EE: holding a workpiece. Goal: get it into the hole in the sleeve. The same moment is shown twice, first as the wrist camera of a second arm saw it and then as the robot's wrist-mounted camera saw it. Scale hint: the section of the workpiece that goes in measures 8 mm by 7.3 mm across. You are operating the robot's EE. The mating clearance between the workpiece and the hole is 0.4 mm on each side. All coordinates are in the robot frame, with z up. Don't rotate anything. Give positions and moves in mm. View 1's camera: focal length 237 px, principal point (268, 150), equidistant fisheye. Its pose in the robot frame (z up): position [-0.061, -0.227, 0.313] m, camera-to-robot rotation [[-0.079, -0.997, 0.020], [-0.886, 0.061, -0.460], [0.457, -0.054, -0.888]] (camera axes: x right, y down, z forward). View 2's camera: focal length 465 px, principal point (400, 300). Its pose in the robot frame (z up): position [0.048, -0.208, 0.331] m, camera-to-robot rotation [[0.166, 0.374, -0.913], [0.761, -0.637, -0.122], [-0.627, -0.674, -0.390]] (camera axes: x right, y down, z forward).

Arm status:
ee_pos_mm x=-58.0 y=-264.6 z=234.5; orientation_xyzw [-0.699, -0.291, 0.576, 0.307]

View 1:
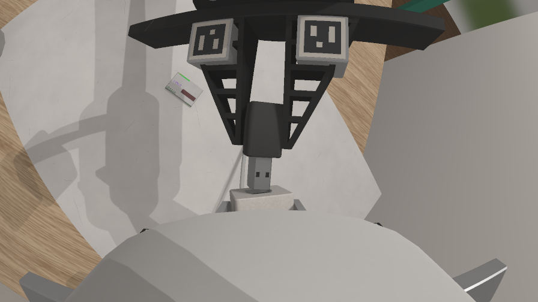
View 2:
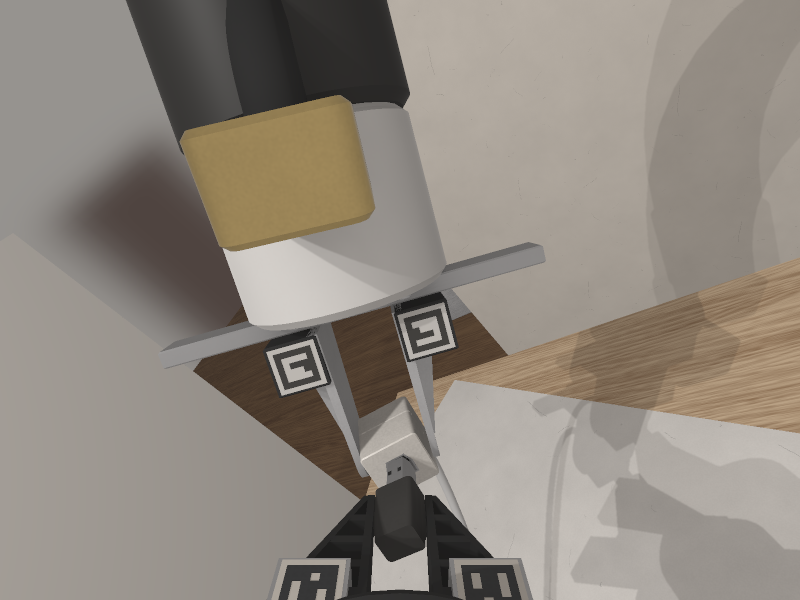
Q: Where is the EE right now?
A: x=-58.0 y=-264.6 z=234.5
